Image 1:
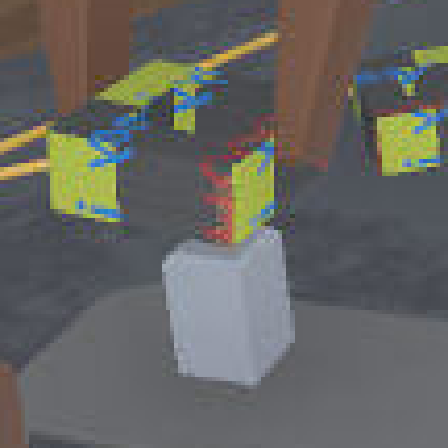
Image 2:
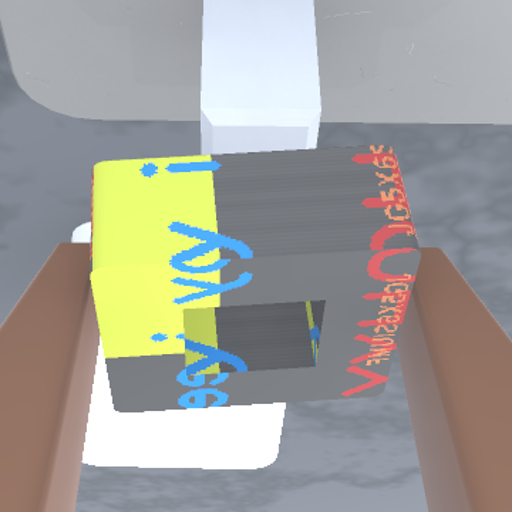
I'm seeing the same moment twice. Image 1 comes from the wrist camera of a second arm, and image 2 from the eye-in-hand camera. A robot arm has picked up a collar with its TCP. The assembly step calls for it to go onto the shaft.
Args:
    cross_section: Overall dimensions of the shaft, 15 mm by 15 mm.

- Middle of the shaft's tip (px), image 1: [220, 239]
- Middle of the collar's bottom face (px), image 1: [193, 186]
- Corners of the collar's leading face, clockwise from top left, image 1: [46, 209], [157, 132], [329, 165], [234, 249]
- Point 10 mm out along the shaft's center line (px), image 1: [212, 186]
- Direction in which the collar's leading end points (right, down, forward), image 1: [-0.04, 0.93, 0.37]
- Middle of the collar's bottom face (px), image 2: [241, 237]
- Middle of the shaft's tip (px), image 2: [258, 153]
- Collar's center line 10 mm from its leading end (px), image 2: [249, 309]
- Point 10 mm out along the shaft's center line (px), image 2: [260, 220]
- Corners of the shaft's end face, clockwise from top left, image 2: [212, 125], [308, 126], [302, 179], [212, 178]
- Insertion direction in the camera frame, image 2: [0.02, -0.77, 0.64]
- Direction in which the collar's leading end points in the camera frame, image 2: [-0.06, -0.73, 0.69]
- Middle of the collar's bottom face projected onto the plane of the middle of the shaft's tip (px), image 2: [241, 164]
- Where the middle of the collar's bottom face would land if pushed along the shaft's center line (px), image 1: [202, 244]

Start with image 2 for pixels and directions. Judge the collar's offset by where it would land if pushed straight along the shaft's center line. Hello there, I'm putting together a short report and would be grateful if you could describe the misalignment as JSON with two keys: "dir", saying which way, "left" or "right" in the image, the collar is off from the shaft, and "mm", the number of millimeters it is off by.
{"dir": "left", "mm": 2.3}

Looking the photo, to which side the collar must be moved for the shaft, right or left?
Right

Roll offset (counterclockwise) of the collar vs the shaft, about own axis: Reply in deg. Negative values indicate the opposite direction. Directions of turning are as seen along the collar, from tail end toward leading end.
0

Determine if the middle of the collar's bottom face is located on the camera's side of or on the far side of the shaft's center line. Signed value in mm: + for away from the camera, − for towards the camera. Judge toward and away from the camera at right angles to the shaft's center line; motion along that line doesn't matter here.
2.4

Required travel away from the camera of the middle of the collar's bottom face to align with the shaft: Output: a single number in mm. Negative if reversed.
-2.4
